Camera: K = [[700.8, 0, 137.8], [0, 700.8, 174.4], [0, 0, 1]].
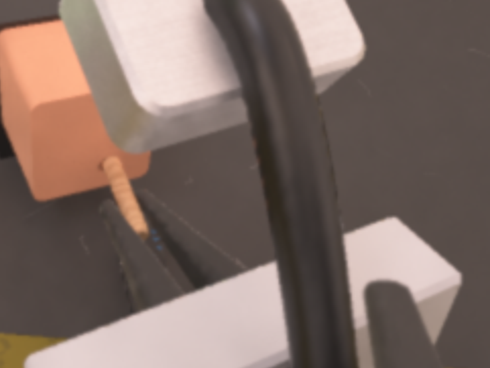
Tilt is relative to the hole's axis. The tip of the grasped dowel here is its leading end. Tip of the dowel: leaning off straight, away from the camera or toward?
Away
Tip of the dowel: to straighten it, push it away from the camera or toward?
Toward
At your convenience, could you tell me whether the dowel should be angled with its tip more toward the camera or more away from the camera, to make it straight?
Toward
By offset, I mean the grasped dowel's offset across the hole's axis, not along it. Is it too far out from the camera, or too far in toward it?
Too far in toward the camera, 2 mm.
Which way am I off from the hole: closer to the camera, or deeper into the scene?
Closer to the camera.
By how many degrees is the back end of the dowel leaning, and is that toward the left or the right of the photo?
4°, toward the left.
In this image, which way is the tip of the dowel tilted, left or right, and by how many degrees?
Right, 4 degrees
